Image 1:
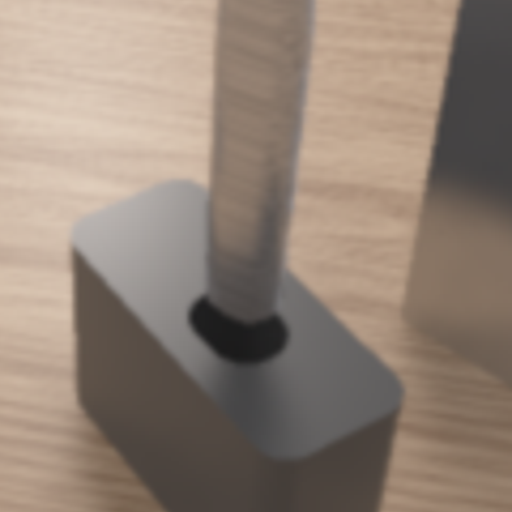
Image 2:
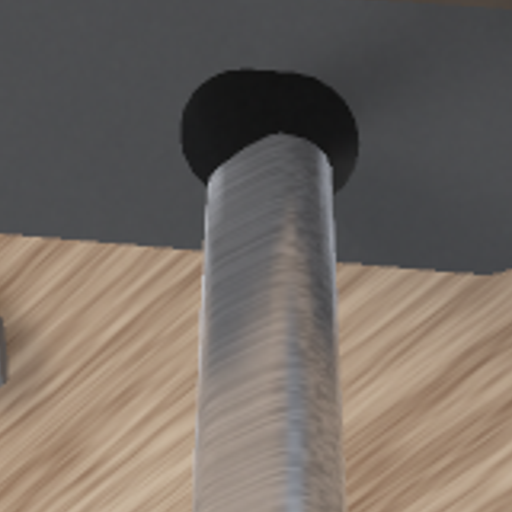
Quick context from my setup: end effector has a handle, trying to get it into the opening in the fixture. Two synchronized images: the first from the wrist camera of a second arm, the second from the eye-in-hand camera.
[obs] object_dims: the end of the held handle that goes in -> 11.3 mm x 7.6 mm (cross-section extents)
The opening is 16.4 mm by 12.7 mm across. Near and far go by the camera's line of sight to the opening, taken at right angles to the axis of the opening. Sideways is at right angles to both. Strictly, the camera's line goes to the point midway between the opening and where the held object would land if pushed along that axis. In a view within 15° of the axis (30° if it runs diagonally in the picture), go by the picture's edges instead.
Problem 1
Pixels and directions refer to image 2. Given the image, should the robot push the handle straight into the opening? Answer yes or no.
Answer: No. Tilt the handle's rear end 13° to the left and 3° nearer to the camera, pivoting on its leading end. Turn it 30° clockwise, as seen from its rear end. Then slide it straight in.
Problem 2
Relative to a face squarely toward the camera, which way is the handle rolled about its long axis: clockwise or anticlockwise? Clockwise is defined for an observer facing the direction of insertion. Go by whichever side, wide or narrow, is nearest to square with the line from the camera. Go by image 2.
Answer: anticlockwise
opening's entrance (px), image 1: (238, 325)
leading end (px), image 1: (242, 305)
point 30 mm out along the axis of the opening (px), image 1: (250, 169)
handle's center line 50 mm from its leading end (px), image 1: (260, 82)
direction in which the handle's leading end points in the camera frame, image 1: [0.09, 0.48, 0.87]
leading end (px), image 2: (268, 162)
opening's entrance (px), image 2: (269, 139)
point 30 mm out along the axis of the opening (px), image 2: (201, 276)
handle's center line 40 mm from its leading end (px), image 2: (268, 437)
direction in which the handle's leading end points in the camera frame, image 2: [0.00, -0.67, 0.74]
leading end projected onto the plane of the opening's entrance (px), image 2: (278, 142)
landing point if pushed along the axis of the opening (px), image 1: (240, 329)
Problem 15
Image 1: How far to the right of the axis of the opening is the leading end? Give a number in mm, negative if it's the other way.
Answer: 0
